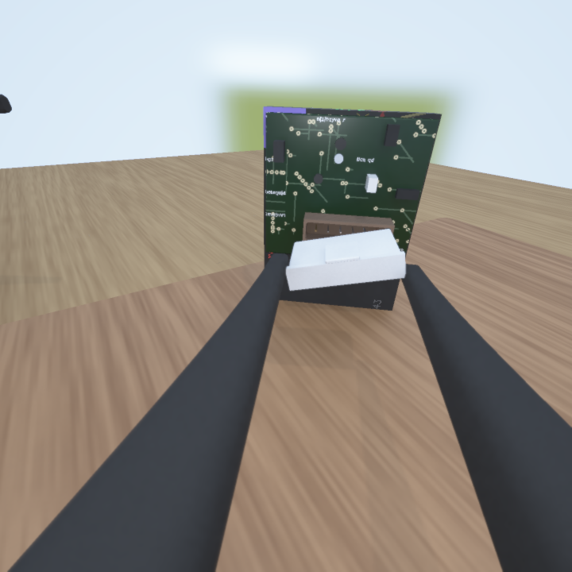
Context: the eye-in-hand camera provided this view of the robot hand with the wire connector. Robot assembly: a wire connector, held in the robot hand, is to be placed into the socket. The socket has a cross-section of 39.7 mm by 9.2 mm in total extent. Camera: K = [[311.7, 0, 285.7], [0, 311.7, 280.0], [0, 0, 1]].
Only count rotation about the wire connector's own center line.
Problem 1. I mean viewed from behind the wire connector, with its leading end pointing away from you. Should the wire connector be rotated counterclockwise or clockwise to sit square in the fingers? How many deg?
Clockwise, 13.6°

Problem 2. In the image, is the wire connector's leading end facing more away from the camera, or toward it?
Away
